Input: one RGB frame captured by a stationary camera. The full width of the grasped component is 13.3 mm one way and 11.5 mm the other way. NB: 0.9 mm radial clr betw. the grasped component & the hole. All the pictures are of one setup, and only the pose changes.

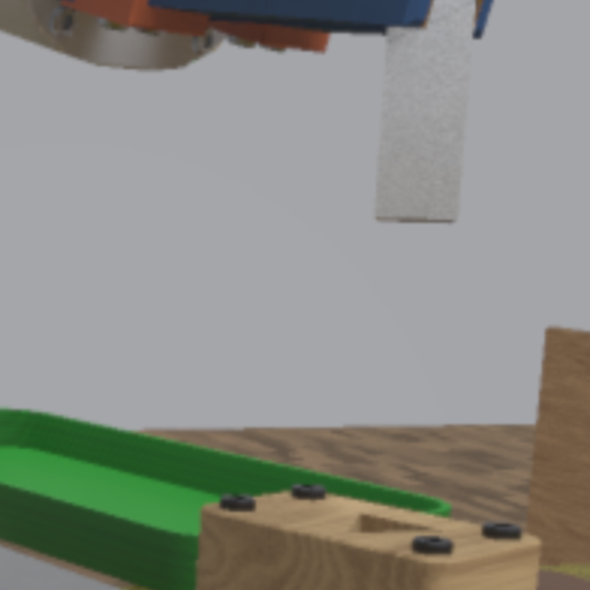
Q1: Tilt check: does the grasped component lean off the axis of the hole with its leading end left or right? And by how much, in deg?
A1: 0°
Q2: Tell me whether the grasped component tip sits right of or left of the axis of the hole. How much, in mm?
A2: 0 mm
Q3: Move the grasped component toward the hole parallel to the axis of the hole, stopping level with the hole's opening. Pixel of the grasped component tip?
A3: (381, 525)
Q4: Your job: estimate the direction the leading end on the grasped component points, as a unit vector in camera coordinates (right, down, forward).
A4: [-0.03, 0.98, 0.21]

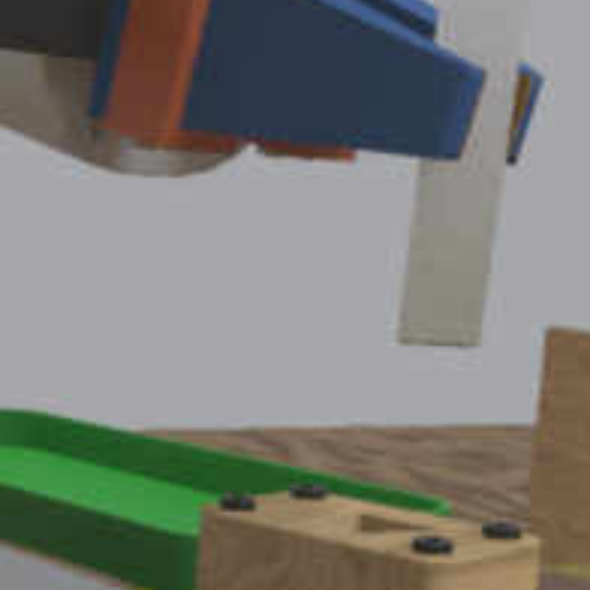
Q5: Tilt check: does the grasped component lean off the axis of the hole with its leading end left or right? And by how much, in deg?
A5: Left, 3°
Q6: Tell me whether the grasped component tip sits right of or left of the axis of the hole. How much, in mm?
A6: Right, 4 mm
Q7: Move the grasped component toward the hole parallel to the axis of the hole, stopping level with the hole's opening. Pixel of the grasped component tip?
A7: (411, 531)
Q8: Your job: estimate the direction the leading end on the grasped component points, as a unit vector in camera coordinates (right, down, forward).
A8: [-0.08, 0.97, 0.24]

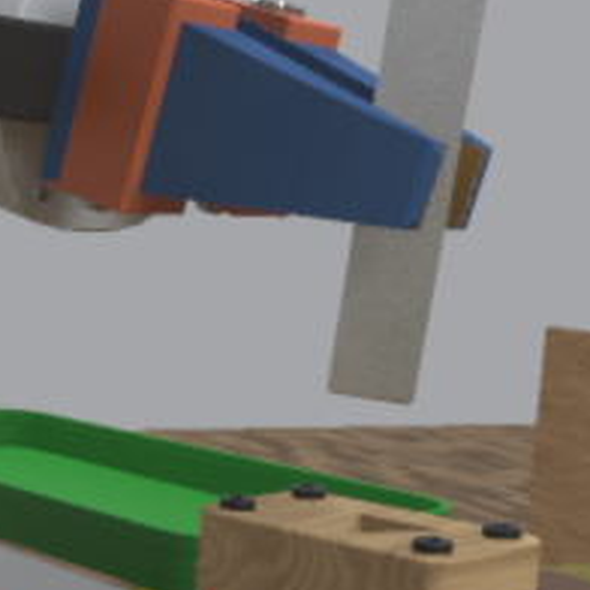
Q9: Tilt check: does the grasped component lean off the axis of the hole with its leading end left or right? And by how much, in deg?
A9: Left, 5°
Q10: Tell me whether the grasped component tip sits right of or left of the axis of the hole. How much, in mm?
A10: Left, 4 mm
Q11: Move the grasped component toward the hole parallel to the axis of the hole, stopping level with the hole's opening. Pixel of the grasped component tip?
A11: (360, 520)
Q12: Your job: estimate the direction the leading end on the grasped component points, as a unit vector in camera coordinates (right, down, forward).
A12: [-0.11, 0.95, 0.29]

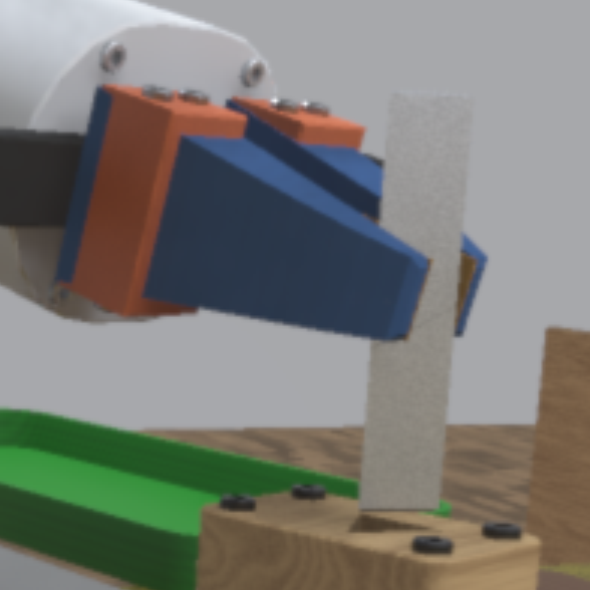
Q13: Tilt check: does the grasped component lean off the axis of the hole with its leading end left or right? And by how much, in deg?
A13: 0°
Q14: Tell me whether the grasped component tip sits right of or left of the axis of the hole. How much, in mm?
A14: 0 mm
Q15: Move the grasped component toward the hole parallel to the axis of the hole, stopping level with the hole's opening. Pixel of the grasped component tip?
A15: (387, 524)
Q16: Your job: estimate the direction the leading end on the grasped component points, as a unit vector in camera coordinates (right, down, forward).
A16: [-0.03, 0.98, 0.21]

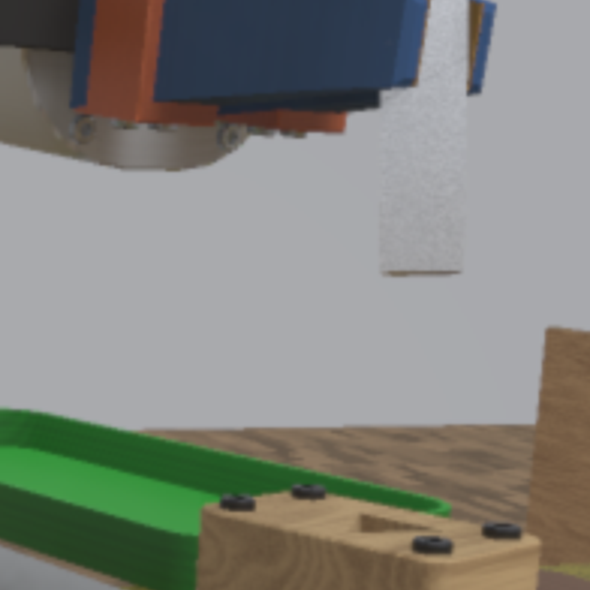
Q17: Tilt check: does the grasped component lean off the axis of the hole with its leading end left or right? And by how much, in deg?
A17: Right, 4°
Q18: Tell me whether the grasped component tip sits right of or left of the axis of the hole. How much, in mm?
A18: Right, 1 mm
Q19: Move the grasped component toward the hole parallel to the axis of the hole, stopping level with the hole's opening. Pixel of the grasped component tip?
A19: (391, 524)
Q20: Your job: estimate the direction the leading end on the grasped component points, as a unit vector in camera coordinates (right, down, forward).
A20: [0.02, 0.99, 0.14]

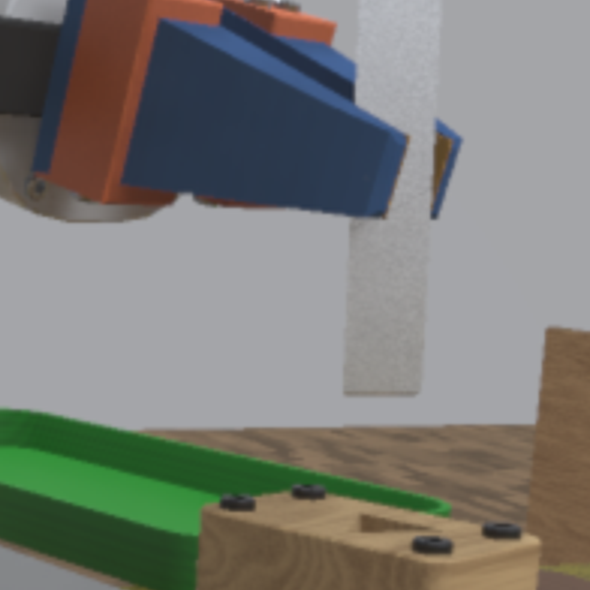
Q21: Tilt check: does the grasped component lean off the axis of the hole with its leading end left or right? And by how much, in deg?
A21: Right, 2°
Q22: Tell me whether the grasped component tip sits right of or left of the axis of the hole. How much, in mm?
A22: Left, 4 mm
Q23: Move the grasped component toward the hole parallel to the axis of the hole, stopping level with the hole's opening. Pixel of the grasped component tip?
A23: (361, 517)
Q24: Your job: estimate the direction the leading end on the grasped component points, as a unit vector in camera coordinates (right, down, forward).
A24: [-0.01, 0.98, 0.17]

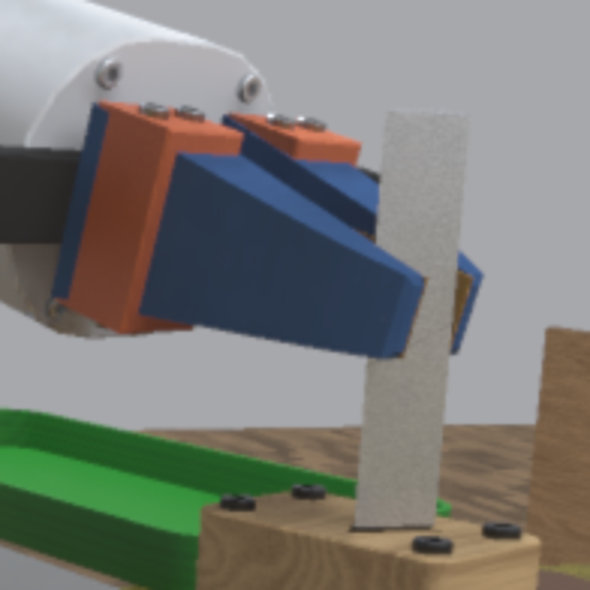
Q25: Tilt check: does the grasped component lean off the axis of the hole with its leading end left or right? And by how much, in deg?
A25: 0°
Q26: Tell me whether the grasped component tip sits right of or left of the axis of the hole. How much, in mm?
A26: 0 mm
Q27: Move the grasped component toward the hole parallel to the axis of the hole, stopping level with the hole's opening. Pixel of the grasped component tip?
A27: (384, 525)
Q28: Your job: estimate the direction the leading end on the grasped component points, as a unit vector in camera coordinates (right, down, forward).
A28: [-0.03, 0.98, 0.21]

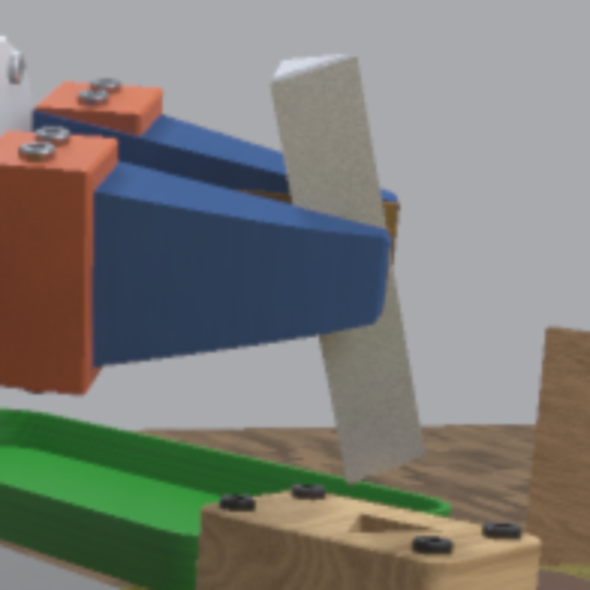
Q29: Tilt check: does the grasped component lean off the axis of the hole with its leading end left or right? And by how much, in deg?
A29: Right, 13°
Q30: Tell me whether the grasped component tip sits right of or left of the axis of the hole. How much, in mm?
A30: Left, 2 mm
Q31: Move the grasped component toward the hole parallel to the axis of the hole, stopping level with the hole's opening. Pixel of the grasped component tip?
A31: (371, 523)
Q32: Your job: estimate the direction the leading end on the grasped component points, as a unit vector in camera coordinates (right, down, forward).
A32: [0.25, 0.88, 0.41]
